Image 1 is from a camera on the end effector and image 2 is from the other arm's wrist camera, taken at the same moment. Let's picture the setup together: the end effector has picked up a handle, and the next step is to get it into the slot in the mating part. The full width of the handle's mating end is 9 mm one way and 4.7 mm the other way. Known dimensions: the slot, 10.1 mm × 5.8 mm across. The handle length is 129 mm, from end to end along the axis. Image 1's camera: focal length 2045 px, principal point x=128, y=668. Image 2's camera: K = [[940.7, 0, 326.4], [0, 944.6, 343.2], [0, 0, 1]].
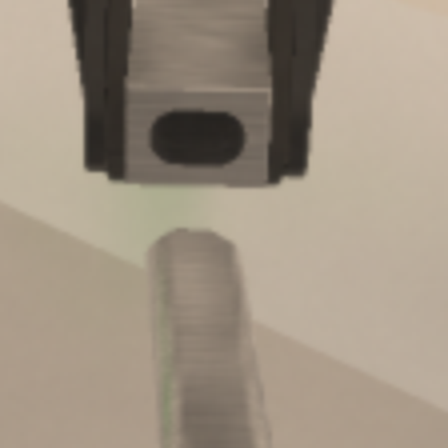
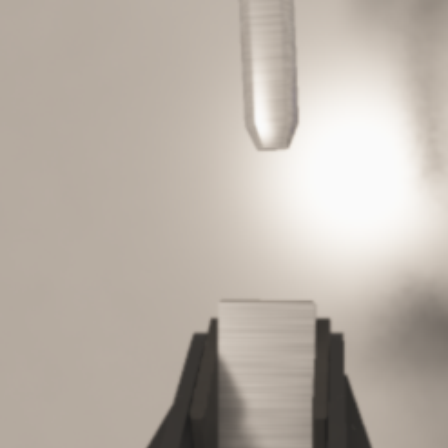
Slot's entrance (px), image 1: x=197, y=138
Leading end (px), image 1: x=191, y=243
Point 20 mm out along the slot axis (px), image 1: x=197, y=211
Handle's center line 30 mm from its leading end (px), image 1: x=208, y=386
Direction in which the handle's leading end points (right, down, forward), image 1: [-0.02, -0.57, 0.82]
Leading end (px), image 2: x=273, y=149
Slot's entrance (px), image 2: x=269, y=301
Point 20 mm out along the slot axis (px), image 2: x=269, y=176
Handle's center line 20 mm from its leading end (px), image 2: x=267, y=25
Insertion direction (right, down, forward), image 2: [0.00, 1.00, 0.01]
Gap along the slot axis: 24.6 mm
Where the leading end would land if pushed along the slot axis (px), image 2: x=272, y=301
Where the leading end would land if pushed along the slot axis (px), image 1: x=192, y=150

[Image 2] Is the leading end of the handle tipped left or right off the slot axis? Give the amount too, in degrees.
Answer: Right, 3°

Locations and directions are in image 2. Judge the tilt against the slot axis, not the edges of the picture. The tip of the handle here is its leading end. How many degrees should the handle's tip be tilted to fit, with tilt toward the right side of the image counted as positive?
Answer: -3°

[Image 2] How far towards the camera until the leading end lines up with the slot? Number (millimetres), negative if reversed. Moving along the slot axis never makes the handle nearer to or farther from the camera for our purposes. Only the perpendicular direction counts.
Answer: 1.3

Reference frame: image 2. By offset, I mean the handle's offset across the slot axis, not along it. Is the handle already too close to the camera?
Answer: No

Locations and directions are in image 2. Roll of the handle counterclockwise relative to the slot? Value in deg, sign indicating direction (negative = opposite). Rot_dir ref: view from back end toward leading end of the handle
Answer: -3

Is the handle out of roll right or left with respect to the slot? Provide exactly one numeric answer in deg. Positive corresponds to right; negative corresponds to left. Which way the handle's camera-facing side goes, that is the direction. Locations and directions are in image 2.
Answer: -3
